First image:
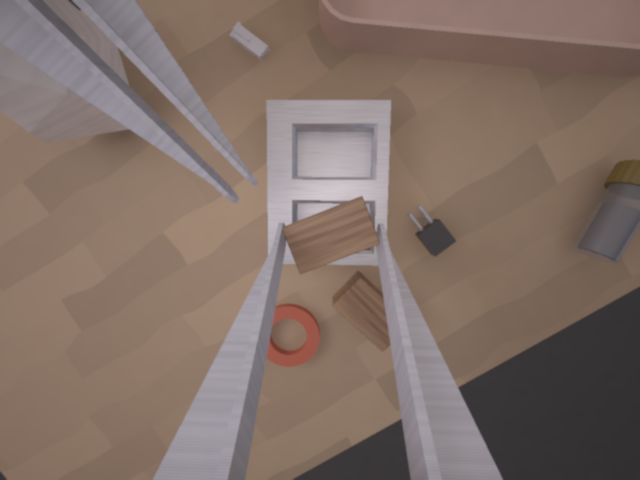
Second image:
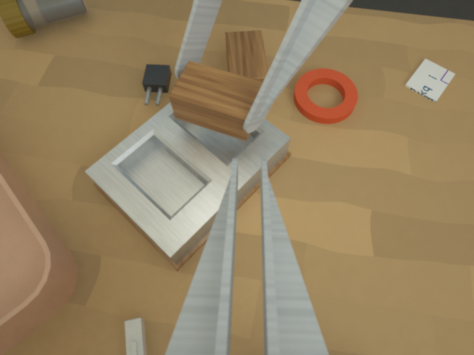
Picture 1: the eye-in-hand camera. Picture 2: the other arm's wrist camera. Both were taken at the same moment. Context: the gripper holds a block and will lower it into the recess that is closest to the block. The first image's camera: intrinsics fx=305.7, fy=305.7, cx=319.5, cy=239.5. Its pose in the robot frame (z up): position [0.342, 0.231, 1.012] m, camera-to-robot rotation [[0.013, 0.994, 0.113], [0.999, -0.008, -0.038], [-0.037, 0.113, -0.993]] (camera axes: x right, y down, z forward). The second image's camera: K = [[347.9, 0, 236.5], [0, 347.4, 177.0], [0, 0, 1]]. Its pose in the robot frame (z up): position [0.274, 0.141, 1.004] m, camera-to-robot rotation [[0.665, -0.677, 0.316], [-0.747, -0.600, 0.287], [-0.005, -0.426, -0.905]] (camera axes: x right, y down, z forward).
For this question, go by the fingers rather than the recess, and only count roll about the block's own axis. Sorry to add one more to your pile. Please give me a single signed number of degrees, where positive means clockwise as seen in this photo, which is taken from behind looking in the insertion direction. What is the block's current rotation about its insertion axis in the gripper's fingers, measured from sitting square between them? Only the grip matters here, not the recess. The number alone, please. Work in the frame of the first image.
-22
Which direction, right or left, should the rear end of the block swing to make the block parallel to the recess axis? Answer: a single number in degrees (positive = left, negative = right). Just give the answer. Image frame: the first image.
0
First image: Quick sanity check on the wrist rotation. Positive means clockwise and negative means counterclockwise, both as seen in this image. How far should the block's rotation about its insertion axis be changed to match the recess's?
22°
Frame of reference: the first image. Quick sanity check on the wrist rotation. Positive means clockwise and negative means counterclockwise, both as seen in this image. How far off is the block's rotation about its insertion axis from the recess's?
-22°
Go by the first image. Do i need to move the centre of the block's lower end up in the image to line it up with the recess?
Yes
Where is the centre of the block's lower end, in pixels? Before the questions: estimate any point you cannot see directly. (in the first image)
[330, 232]
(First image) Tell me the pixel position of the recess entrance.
[333, 227]
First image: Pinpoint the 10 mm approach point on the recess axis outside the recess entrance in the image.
[333, 228]
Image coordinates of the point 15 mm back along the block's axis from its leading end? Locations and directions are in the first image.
[330, 234]
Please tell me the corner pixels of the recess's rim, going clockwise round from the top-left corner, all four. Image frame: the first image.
[295, 203], [372, 203], [370, 250], [295, 249]
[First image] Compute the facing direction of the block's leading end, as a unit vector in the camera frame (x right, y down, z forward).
[0.04, -0.11, 0.99]
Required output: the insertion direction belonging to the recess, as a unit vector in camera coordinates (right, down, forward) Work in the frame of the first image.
[0.04, -0.11, 0.99]
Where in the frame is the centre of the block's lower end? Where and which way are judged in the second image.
[219, 112]
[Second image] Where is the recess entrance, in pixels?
[215, 123]
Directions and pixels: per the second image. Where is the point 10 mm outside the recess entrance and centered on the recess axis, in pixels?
[214, 114]
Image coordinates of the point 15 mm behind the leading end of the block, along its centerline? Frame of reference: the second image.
[217, 96]
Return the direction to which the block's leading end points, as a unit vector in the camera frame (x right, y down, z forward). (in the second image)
[0.01, 0.42, 0.91]
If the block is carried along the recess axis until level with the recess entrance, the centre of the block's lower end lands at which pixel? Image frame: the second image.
[219, 122]
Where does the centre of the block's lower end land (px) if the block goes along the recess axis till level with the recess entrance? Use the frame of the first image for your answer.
[330, 230]
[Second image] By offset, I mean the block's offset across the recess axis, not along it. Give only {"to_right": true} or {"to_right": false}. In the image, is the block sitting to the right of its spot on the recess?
{"to_right": true}
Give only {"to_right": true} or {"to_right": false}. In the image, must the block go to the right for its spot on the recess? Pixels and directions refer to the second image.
{"to_right": false}
